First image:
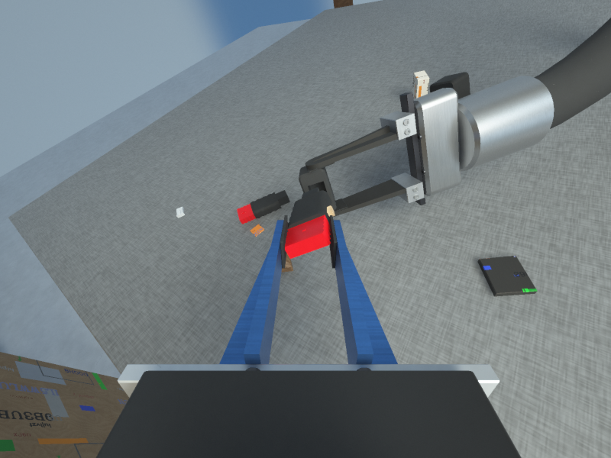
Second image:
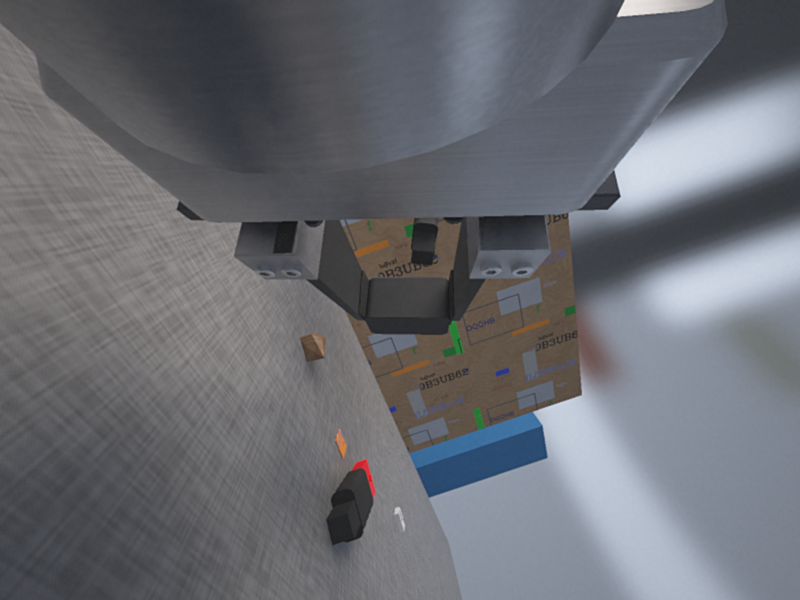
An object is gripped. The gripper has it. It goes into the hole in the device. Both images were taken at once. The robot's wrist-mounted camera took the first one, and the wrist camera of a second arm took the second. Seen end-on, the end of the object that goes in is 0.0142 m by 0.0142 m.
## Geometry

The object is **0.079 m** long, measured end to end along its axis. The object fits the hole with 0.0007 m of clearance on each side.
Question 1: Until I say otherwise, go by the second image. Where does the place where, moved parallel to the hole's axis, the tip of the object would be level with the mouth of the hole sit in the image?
(422, 288)

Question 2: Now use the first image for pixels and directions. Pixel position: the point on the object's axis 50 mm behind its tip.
(309, 223)

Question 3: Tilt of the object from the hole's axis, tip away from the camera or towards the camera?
Away

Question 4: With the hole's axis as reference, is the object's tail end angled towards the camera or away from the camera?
Towards

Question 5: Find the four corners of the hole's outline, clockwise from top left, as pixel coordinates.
(307, 186), (323, 181), (328, 195), (312, 200)

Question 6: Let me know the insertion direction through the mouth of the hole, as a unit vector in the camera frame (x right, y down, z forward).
[0.02, -0.51, 0.86]

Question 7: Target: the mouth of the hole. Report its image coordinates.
(318, 191)

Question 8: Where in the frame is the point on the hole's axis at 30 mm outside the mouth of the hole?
(318, 204)

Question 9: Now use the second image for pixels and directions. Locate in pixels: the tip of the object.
(422, 258)

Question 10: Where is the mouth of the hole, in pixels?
(414, 285)

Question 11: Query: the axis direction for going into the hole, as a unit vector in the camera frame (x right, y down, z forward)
[-0.04, 0.89, -0.45]

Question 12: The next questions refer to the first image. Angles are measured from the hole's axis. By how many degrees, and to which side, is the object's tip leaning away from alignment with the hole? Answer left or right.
3 degrees, right

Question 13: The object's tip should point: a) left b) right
a

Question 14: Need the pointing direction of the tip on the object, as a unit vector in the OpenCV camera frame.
[0.08, -0.47, 0.88]

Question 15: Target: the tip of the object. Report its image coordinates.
(313, 197)

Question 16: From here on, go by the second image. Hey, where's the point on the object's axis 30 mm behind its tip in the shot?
(425, 223)

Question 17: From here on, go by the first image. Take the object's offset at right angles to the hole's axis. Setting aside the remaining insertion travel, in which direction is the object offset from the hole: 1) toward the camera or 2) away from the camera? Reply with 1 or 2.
1

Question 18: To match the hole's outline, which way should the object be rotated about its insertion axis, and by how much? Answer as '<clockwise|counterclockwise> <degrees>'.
clockwise 7

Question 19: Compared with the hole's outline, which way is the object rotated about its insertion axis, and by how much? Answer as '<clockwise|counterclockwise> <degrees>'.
counterclockwise 7

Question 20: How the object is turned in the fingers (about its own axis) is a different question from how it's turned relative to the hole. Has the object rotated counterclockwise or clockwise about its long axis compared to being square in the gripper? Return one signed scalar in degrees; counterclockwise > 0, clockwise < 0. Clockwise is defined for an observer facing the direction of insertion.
25

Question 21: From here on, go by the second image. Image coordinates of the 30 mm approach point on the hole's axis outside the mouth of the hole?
(415, 245)

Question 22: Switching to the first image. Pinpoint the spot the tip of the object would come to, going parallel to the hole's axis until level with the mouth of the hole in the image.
(313, 187)

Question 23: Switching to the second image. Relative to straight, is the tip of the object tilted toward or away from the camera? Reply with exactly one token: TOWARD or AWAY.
TOWARD
